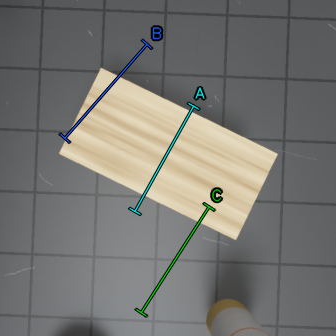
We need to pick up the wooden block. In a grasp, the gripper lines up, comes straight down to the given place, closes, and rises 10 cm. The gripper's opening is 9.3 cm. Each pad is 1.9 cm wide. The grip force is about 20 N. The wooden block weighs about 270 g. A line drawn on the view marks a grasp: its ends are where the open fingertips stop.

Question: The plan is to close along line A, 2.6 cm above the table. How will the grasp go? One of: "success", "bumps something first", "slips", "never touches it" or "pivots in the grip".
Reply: success
